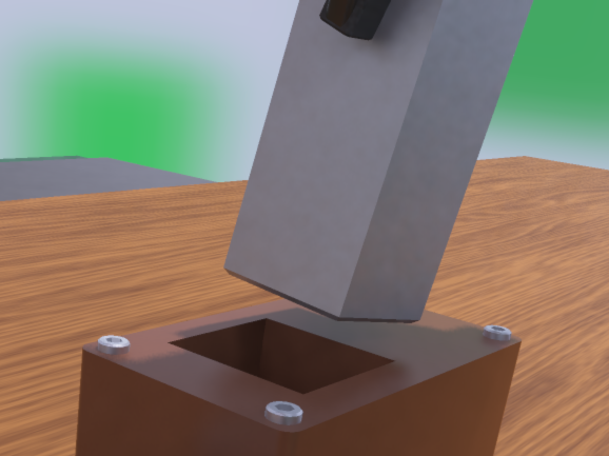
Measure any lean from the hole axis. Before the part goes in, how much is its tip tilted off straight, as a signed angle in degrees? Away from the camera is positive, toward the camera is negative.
-4.9°
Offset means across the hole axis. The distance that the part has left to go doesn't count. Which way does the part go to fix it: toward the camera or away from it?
Toward the camera, 17 mm.
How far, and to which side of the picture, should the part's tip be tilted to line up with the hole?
8.4° to the right
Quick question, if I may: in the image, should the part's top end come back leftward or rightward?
It should come back 8.4° leftward.
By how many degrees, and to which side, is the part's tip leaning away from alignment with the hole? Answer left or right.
8.4 degrees, left
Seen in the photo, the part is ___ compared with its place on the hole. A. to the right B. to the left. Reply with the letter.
A
